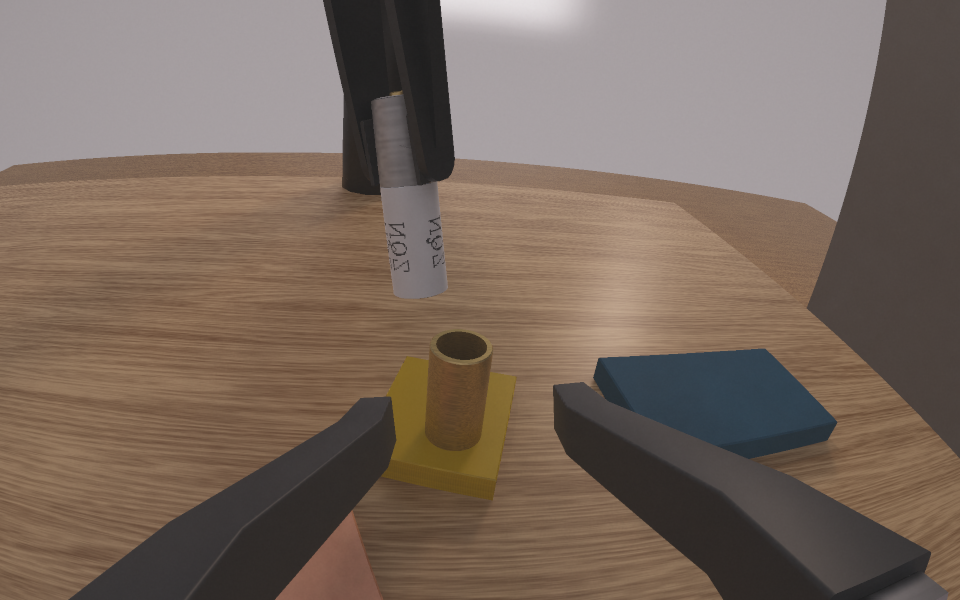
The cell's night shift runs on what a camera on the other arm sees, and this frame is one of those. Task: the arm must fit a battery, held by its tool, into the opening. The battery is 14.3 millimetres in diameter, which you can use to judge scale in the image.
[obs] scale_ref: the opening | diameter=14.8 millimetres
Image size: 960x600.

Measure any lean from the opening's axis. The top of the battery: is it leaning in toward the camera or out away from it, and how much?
Out away from the camera, 9 degrees

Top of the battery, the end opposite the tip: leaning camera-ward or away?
Away

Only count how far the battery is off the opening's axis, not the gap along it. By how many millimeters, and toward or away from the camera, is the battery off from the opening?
5.1 mm toward the camera.

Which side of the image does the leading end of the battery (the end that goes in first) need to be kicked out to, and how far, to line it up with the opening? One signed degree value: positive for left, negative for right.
10°

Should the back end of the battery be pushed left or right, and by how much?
Right, 10°

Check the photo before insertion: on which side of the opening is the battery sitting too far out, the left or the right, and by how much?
The left, 12.3 mm

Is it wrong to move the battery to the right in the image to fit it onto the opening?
No

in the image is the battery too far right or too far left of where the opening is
too far left
